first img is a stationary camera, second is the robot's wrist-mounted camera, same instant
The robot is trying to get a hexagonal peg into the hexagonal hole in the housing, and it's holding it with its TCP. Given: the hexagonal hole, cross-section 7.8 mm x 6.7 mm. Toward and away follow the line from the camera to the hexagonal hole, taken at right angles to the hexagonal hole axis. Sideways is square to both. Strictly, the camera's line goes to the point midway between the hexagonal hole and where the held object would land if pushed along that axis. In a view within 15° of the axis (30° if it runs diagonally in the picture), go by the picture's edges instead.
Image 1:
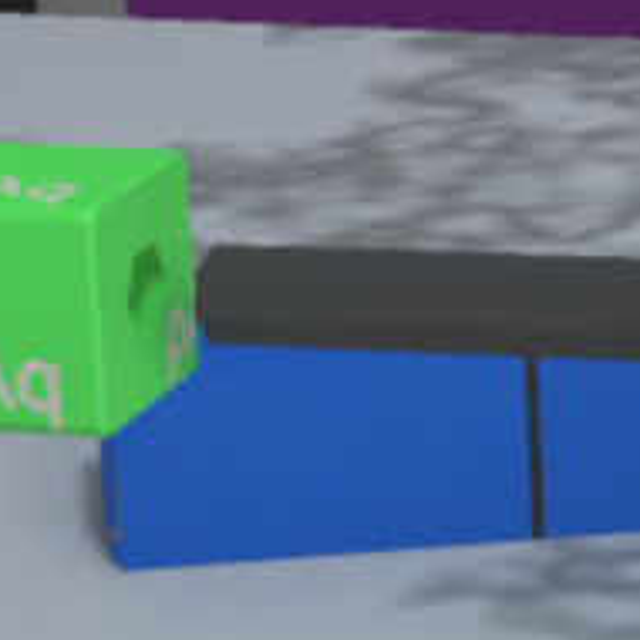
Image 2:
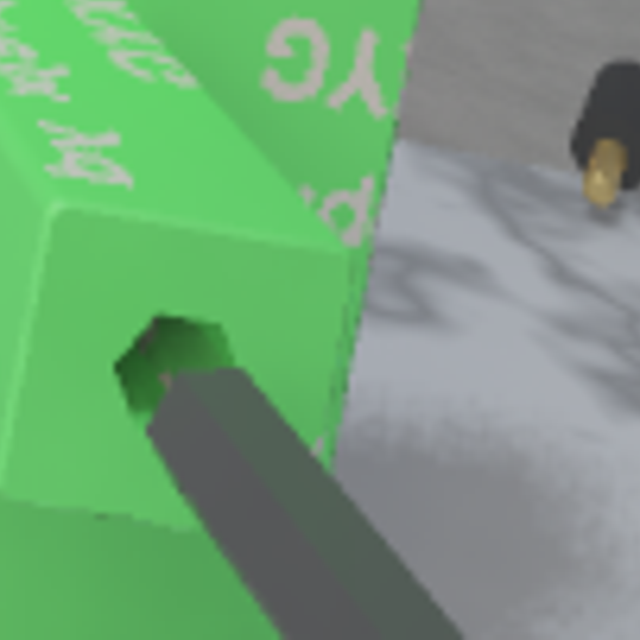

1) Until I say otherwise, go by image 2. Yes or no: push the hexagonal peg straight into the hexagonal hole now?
No. Swing the hexagonal peg's tail end 2 deg left and 2 deg to the near side, pivoting on its leading end. Turn it 10 deg clockwise, as seen from its tail end. Shift the hexagonal peg 1 mm to the far side. Then slide it straight in.
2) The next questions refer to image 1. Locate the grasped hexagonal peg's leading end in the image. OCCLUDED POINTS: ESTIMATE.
(207, 294)
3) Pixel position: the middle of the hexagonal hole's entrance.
(146, 292)
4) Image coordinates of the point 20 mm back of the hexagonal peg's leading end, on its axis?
(468, 303)
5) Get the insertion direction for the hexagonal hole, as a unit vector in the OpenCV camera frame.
[-0.92, -0.06, 0.39]
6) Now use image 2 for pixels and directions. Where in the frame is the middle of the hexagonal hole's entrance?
(178, 376)
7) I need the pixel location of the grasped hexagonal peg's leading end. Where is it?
(206, 423)
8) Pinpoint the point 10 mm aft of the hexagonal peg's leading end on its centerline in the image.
(298, 544)
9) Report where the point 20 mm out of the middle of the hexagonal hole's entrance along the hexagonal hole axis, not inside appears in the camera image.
(344, 617)
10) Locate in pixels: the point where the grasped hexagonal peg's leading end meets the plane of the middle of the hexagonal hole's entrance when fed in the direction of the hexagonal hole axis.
(169, 369)
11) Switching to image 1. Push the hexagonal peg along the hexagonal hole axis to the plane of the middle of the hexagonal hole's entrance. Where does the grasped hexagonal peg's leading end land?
(143, 290)
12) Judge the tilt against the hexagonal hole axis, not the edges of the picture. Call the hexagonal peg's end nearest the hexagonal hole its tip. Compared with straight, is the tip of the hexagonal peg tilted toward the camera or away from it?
The tip is tilted 3° toward the camera.
